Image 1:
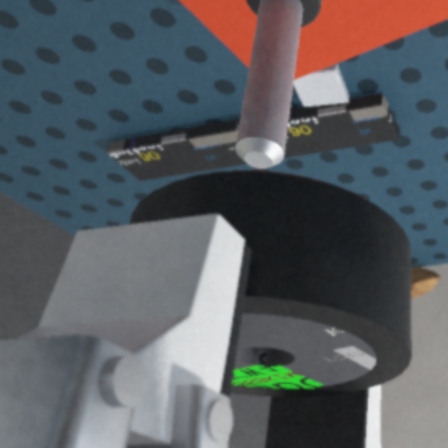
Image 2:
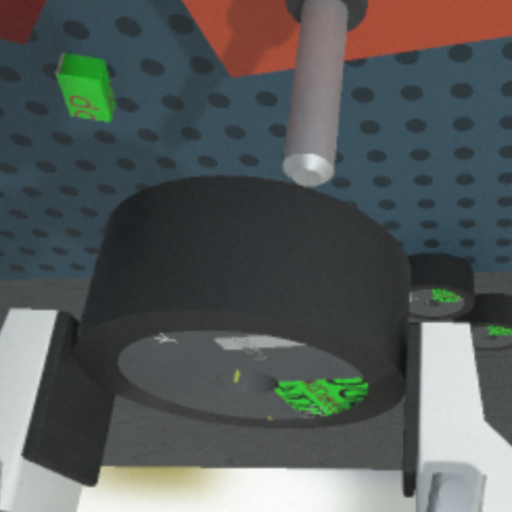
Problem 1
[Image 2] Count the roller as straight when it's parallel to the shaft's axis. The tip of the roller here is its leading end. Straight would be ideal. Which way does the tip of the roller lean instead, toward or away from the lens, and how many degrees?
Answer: Away from the lens, 2°
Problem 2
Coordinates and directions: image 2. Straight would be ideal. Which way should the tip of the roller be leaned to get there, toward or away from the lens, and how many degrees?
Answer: Toward the lens, 2°
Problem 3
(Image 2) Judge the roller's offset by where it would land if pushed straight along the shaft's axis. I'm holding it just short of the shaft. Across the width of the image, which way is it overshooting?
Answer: To the left.
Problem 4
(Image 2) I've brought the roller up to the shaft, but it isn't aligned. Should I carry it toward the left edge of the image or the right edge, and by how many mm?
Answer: The right edge, 5.8 mm
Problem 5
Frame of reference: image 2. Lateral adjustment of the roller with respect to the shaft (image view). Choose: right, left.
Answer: Right
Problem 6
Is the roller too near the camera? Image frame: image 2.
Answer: Yes
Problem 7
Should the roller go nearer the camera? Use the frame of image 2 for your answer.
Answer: No
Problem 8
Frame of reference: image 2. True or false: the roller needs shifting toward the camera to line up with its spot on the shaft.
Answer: False
